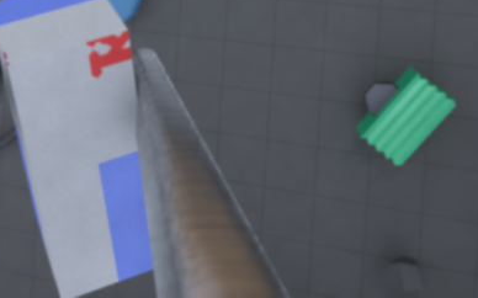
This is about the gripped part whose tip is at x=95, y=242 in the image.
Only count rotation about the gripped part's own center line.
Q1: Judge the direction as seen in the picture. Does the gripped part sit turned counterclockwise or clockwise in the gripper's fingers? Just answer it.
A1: Counterclockwise
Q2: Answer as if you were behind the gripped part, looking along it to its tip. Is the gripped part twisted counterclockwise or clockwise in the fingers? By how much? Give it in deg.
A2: 16 deg counterclockwise
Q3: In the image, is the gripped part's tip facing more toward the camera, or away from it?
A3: Away
